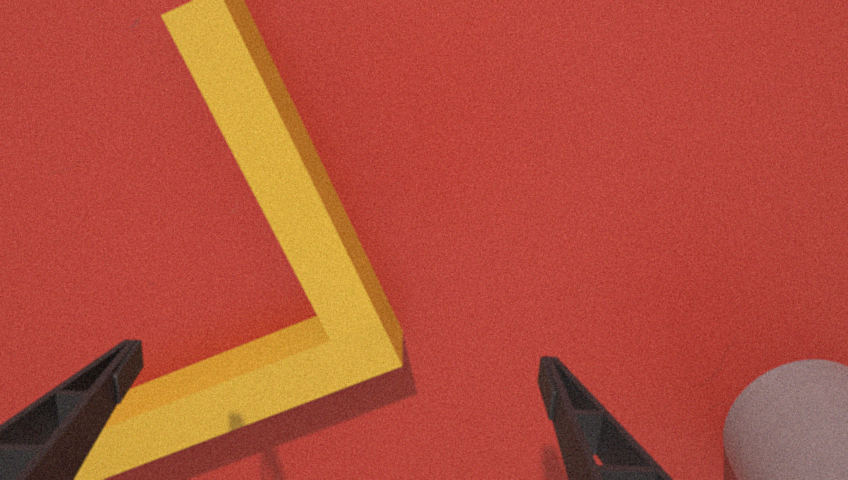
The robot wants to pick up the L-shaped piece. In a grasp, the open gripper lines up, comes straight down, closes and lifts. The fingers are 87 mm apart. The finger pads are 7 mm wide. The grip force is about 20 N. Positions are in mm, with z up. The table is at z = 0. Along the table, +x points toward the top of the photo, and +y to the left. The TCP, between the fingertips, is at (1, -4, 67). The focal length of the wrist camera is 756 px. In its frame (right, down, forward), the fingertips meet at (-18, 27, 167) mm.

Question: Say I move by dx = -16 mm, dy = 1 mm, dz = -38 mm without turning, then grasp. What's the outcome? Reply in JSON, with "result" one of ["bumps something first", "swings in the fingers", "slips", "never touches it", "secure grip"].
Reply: {"result": "never touches it"}

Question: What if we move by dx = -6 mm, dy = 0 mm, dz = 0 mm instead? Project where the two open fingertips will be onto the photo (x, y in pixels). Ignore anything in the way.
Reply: (146, 376) and (537, 391)

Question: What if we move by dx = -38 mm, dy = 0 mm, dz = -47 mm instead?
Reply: (211, 389) and (506, 400)

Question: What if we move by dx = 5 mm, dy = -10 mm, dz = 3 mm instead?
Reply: (180, 338) and (586, 355)

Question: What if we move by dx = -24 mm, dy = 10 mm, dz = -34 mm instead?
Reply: (158, 371) and (477, 384)

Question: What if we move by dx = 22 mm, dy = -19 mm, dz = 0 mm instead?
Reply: (220, 257) and (632, 276)

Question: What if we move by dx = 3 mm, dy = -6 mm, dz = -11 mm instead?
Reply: (184, 317) and (557, 333)
